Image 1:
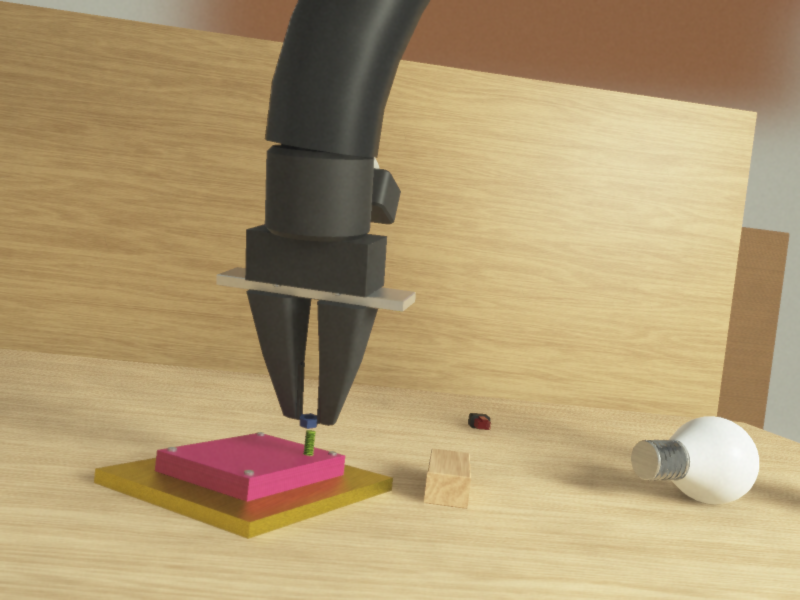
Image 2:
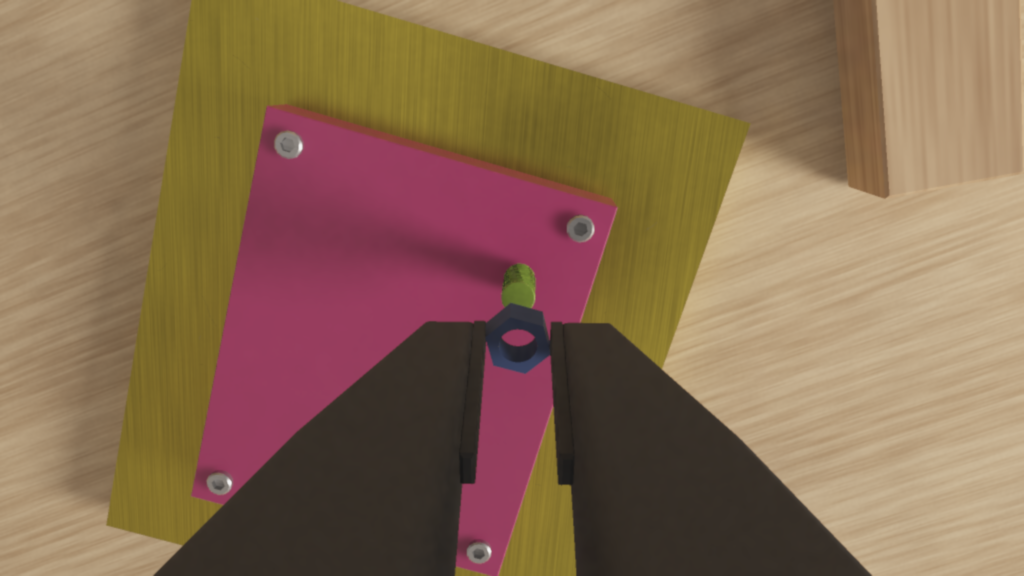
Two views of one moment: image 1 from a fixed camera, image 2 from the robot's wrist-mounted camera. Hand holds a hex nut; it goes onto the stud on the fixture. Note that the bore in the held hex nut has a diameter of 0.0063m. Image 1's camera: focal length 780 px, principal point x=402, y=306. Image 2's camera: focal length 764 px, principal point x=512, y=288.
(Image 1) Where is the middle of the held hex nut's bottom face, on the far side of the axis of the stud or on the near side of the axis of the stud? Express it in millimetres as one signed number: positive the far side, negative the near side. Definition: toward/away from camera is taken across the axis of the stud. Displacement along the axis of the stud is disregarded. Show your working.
Image 1: leading end at x=308, y=425, stud at x=310, y=431
Image 2: leading end at x=518, y=330, stud at x=518, y=297
Let g be the gap along the axis, d the offset away from image 1's camera, and s the offset to the right in image 1
s ≈ -1.5 mm
In image 1 it looks 3.1 mm out along the axis: 0.98 g + 0.21 d = 3.1
In image 2 it looks 5.4 mm out along the axis: 0.27 g - 0.87 d - 0.4 s = 5.4
Solving: g = 4.1 mm, d = -4.3 mm
Answer: -4.3
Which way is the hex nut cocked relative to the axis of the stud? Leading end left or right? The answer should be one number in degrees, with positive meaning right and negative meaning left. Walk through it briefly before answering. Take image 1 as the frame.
Leading end at x=308, y=425
10 mm back along its center line: x=309, y=408
If it were straight, that would be at x=310, y=407
The difference has a component of 1.1 px left
At about 1.79 px/mm, that's 1.1 / 1.79 = 0.6 mm
Its rear end leans asin(0.6 / 10) = 3° that way, so its leading end points right
Answer: 3
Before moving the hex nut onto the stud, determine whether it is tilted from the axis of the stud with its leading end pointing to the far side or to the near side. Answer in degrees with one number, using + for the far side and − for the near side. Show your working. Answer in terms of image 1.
If it were straight, the hex nut would be seen about 78° from end-on
It's seen about 66° from end-on
Its rear end leans 78 - 66 = 12° to the near side, so its leading end points to the far side
Answer: 12
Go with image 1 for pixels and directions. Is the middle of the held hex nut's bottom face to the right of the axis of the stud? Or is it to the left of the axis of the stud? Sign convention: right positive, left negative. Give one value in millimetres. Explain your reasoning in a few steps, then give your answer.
Leading end at x=308, y=425, stud at x=310, y=431
Gap along the axis ≈ 4.1 mm
Pushed straight on, it lands at x=308, y=432
Its miss has a component of 2.6 px left
Scale that way ≈ 1.78 px/mm
Offset = 2.6 / 1.78 = 1.5 mm
Answer: -1.5
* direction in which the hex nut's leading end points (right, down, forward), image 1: [-0.07, 0.96, 0.26]
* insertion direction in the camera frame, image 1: [-0.12, 0.99, 0.04]
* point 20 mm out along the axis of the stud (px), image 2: x=515, y=335
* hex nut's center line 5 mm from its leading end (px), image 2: x=518, y=345
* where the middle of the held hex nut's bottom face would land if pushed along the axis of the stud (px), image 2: x=518, y=322
